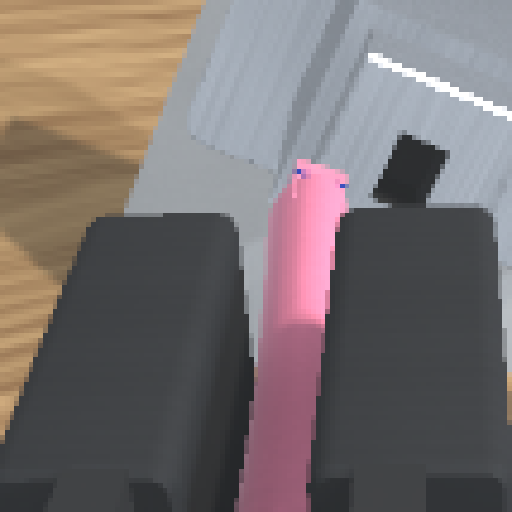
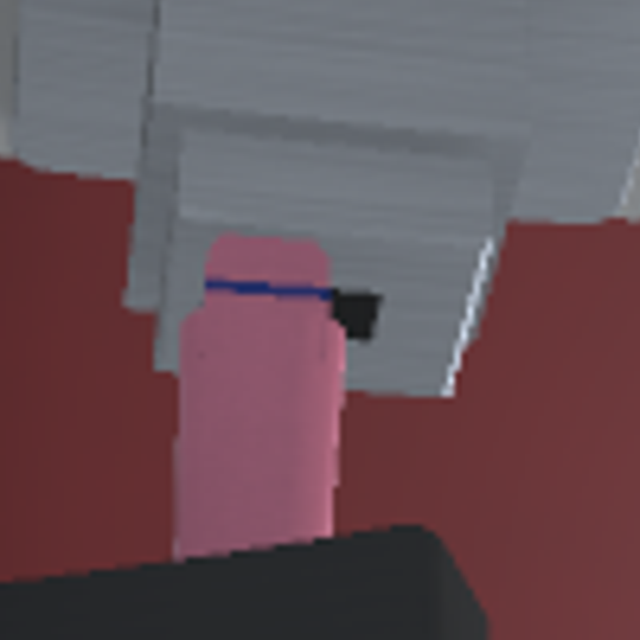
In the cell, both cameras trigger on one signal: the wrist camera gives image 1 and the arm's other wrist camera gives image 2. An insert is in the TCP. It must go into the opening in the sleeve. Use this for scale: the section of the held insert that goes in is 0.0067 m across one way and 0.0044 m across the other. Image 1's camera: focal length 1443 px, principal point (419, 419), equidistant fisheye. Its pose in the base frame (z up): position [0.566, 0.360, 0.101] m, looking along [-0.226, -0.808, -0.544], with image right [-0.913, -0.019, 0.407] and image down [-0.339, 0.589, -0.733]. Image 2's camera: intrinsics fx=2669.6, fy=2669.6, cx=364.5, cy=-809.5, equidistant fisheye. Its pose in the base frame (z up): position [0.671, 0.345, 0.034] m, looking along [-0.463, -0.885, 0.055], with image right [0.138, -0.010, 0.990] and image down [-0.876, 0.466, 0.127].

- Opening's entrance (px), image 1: (410, 175)
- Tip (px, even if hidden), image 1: (309, 189)
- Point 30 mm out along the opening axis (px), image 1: (399, 368)
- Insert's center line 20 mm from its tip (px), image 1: (299, 316)
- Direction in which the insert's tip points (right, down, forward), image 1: [-0.03, -0.60, 0.80]
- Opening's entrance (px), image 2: (317, 312)
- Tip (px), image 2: (267, 254)
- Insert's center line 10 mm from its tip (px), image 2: (259, 401)
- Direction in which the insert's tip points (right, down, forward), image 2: [0.02, -0.51, 0.86]
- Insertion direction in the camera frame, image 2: [0.01, -0.47, 0.88]
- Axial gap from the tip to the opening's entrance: 2 mm
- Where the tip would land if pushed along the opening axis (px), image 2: (268, 222)
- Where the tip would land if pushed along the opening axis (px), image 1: (311, 177)
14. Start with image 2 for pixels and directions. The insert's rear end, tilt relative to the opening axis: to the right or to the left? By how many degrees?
0°
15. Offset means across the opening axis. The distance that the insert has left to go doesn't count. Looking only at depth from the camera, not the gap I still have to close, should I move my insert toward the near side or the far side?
Toward the far side.
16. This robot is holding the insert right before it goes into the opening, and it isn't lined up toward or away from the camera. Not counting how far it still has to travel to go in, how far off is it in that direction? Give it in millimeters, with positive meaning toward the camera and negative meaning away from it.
+8 mm
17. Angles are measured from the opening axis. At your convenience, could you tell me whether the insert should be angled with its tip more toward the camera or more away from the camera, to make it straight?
Away
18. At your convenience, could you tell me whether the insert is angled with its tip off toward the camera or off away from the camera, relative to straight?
Toward
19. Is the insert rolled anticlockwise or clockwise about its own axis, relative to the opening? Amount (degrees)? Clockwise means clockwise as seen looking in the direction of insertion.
3° anticlockwise
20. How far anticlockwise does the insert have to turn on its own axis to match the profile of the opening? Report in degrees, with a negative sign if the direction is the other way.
-3
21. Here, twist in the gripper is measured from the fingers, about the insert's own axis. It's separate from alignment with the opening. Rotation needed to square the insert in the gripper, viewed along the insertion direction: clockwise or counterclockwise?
Counterclockwise
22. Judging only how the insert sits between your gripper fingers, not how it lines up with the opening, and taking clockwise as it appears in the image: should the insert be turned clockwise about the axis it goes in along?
No
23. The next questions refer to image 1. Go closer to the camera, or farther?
Closer.
